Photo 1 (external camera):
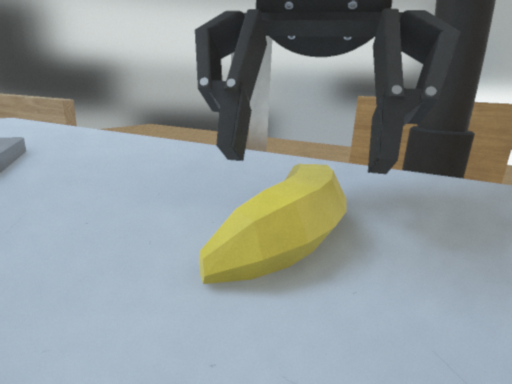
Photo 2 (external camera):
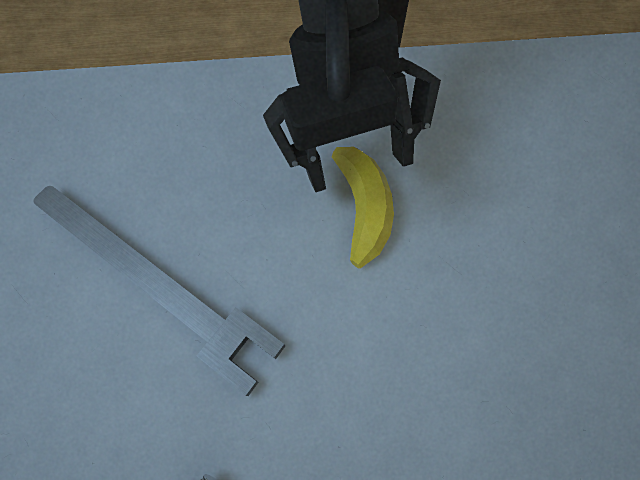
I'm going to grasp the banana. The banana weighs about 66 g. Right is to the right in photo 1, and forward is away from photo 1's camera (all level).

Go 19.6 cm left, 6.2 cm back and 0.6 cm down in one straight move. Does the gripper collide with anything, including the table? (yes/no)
yes
